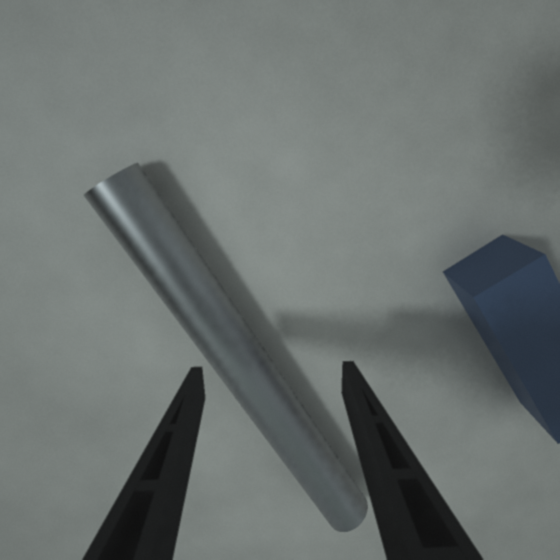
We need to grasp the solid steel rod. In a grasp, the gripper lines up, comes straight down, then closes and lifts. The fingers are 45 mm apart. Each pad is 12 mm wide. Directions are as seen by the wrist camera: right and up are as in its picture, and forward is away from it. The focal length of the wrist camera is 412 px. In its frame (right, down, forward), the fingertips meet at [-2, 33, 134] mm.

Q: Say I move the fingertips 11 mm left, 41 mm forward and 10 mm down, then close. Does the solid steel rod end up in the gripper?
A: No
